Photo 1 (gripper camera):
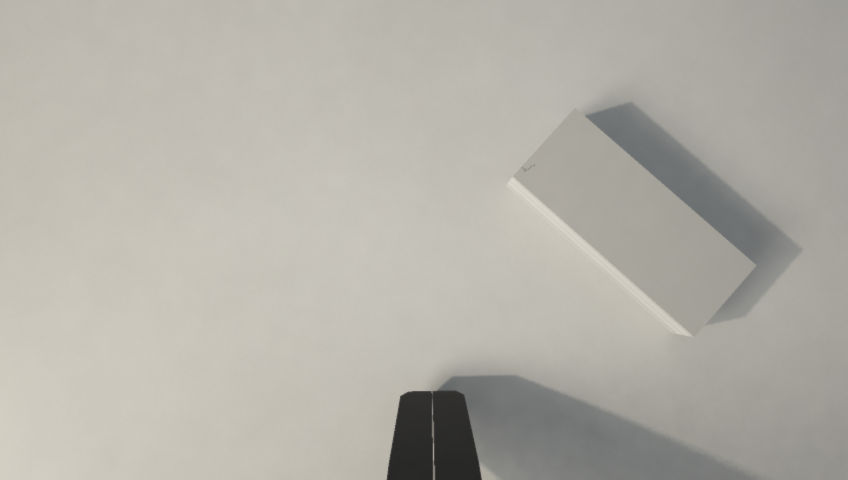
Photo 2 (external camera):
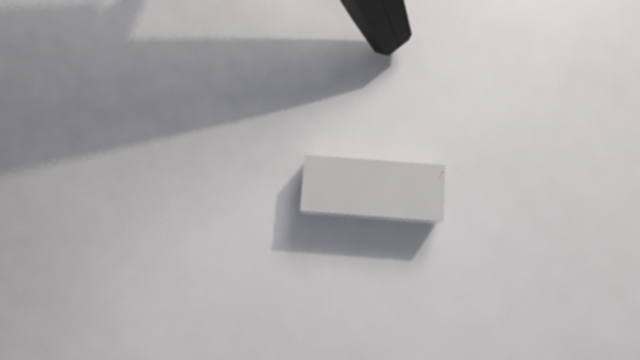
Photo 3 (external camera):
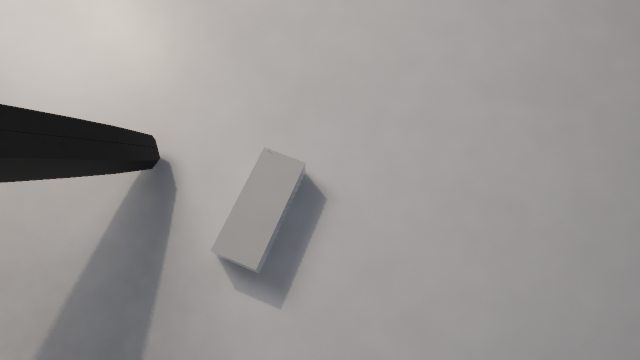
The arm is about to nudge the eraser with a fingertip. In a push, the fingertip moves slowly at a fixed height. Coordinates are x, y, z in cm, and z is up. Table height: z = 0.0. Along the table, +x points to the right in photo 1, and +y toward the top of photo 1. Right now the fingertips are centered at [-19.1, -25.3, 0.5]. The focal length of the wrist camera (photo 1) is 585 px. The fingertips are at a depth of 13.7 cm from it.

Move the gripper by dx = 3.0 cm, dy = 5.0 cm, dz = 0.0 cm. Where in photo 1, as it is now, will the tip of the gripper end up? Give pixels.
[558, 186]

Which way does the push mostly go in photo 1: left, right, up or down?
up

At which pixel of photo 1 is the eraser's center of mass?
[625, 223]

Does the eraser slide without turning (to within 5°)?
No.
